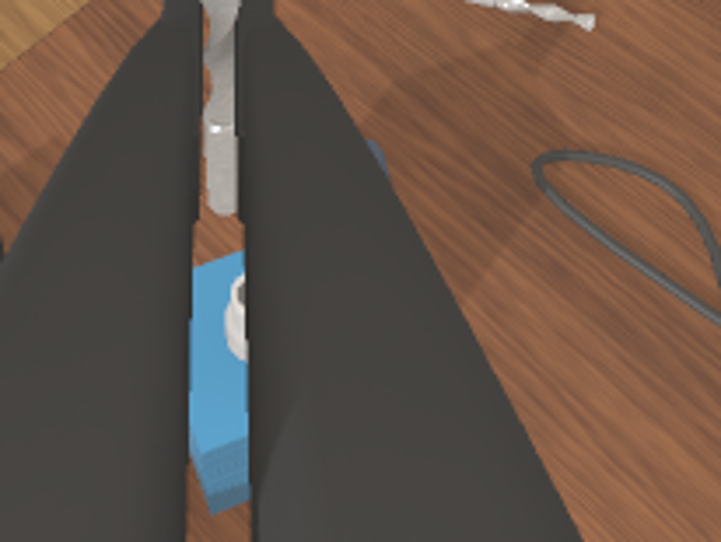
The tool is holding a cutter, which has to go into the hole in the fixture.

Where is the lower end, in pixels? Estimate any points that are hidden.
[225, 201]
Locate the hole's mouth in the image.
[252, 293]
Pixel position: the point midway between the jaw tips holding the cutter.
[218, 37]
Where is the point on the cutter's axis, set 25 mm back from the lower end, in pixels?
[223, 139]
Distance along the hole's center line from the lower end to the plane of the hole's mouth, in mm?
Can't tell exactly at this size: roughly 55 to 89 mm. A closer look would help.
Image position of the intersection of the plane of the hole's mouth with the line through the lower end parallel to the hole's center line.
[231, 327]
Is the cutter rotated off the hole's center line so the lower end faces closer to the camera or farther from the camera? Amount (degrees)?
4.5° closer
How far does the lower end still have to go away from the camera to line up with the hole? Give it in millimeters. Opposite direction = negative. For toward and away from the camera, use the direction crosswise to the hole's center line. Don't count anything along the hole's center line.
9.1
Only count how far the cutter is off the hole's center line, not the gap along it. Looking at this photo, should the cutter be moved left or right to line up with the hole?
It should be moved right.
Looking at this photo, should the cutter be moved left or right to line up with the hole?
It should be moved right.
